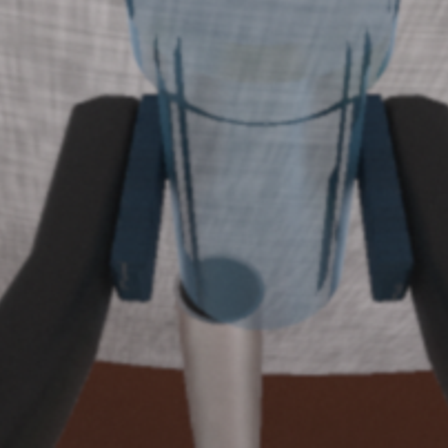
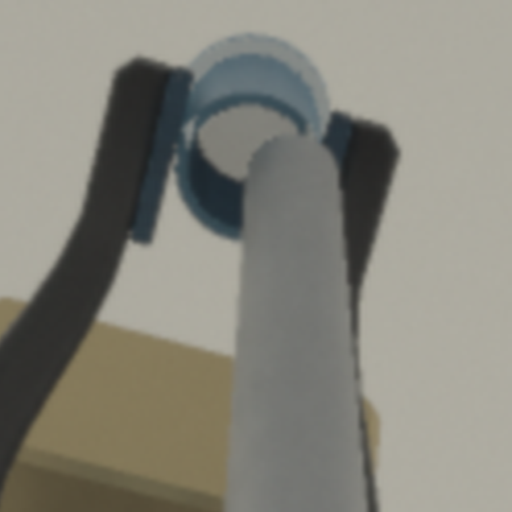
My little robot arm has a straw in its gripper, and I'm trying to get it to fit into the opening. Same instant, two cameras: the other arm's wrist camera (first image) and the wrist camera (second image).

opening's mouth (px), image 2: [248, 168]
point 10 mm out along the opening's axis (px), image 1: [260, 307]
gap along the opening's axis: 7.7 mm
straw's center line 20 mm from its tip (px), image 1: [222, 365]
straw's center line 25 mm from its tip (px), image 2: [292, 238]
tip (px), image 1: [219, 287]
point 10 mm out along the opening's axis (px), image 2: [247, 185]
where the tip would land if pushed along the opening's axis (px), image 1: [216, 252]
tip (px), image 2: [292, 180]
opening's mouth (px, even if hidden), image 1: [260, 263]
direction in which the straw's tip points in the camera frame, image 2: [-0.03, -0.40, 0.91]
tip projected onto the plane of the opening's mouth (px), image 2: [291, 167]
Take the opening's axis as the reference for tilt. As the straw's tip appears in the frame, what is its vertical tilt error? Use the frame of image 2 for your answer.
Tip tilted up
